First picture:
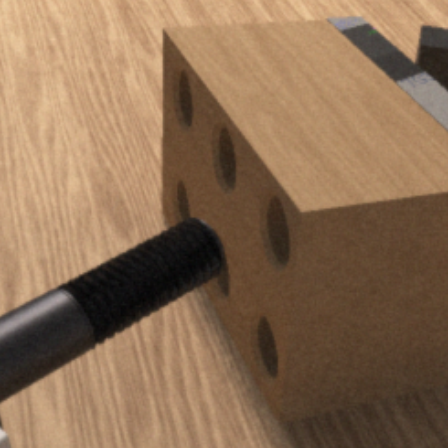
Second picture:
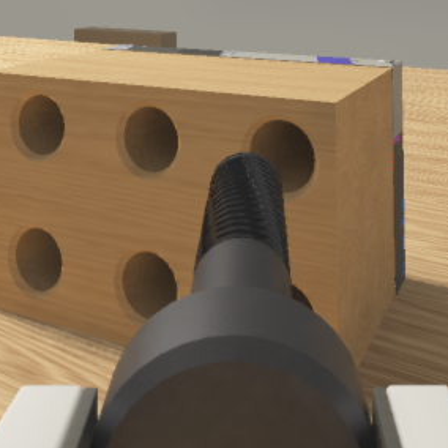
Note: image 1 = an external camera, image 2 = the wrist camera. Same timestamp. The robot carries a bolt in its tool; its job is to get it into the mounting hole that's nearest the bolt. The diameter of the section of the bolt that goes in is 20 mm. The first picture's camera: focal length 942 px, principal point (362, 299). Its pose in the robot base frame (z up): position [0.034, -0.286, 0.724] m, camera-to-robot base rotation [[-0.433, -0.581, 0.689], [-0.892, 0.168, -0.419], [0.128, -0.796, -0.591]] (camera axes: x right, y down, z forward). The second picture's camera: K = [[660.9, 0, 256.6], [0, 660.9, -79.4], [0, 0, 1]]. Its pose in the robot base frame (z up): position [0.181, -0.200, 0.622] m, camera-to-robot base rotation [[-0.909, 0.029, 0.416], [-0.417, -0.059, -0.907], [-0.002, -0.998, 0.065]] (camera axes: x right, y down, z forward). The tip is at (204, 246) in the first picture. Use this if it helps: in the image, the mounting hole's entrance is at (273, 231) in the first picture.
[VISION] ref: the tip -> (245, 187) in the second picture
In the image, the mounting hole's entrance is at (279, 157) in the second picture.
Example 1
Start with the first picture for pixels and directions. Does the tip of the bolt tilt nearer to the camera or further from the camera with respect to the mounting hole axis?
further
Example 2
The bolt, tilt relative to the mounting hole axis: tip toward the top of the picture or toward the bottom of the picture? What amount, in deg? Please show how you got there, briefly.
Tip at (204, 246)
50 mm back along its center line: (67, 322)
If it were straight, that would be at (33, 271)
The difference has a component of 53.6 px toward the bottom of the picture
At about 3.64 px/mm, that's 53.6 / 3.64 = 14.7 mm
Its back end leans asin(14.7 / 50) = 17° that way, so its tip points toward the top of the picture
Answer: 17 degrees up
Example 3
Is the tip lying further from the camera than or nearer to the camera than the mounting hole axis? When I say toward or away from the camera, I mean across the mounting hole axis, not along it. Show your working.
The first picture: tip at (204, 246), mounting hole at (273, 231)
The second picture: tip at (245, 187), mounting hole at (279, 157)
Let g be the gap along the axis, d the offset away from the first picture's camera, and s the offset downward in the first picture
s ≈ 1.4 mm
In the first picture it looks 21.2 mm out along the axis: 0.94 g + 0.35 d = 21.2
In the second picture it looks 11.7 mm out along the axis: 0.46 g + 0.89 d + 0.02 s = 11.7
Solving: g = 21.9 mm, d = 1.8 mm
Answer: further
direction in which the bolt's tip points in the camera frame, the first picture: [0.64, -0.45, 0.63]
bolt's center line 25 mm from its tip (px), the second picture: (244, 230)
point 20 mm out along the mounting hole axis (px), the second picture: (250, 177)
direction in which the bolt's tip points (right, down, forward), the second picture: [0.00, 0.00, 1.00]
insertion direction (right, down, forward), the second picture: [0.42, 0.06, 0.91]
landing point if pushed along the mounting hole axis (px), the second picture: (277, 164)
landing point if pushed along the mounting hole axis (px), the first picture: (272, 235)
